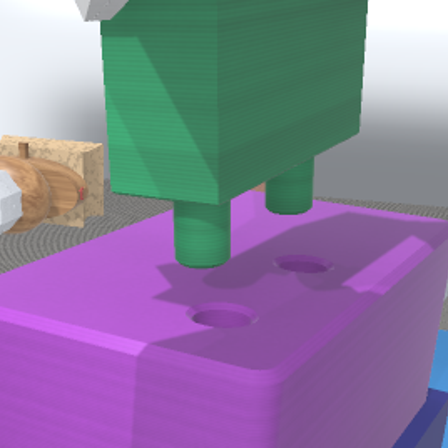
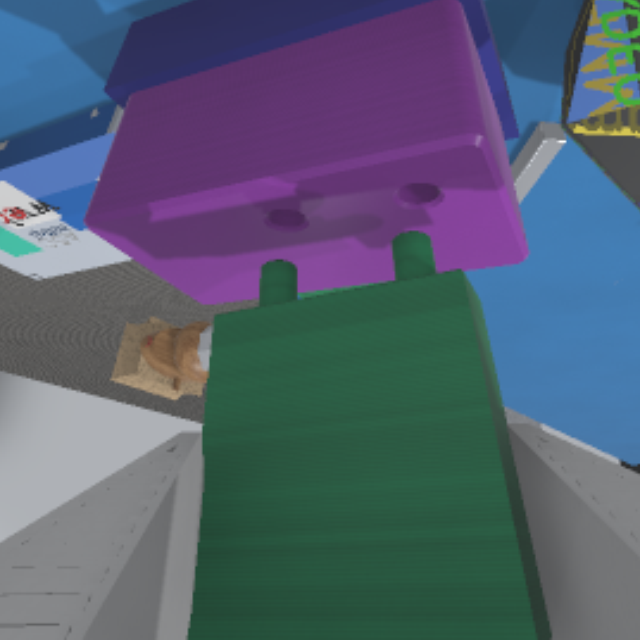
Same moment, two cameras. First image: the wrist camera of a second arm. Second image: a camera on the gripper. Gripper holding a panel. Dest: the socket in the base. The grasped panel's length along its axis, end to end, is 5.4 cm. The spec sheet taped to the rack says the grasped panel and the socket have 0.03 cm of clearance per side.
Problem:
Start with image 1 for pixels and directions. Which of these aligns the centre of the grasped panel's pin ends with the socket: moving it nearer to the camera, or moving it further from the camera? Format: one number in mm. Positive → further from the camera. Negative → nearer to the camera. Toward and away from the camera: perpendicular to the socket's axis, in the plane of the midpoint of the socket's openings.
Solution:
-5
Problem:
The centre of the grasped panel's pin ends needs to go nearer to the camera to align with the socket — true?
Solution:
yes
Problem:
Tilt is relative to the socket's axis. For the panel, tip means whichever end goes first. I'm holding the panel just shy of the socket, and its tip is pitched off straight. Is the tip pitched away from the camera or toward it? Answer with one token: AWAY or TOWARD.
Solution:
AWAY
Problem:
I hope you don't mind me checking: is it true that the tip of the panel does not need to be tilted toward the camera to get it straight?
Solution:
No
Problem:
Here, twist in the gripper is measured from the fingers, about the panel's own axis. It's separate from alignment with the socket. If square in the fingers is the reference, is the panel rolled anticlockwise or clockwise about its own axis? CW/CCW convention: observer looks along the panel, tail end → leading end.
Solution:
anticlockwise
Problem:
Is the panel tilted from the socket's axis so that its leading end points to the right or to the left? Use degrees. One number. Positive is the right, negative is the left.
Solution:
3
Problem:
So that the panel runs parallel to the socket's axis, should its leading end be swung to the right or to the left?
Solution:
left
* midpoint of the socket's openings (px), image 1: [266, 286]
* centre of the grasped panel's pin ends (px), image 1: [249, 233]
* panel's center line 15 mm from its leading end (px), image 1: [250, 128]
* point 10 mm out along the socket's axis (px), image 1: [272, 218]
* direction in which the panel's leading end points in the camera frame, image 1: [0.03, 0.89, 0.46]
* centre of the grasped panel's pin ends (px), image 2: [342, 253]
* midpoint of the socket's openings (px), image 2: [349, 209]
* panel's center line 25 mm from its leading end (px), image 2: [349, 394]
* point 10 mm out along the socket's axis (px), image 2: [348, 257]
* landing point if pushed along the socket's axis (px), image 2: [342, 223]
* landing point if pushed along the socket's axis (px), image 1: [246, 274]
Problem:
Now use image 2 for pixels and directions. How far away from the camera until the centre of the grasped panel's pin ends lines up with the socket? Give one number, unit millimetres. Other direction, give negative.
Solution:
-6
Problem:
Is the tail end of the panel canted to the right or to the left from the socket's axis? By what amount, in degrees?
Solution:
right, 4 deg
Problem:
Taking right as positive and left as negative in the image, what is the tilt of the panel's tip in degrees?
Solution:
-4°
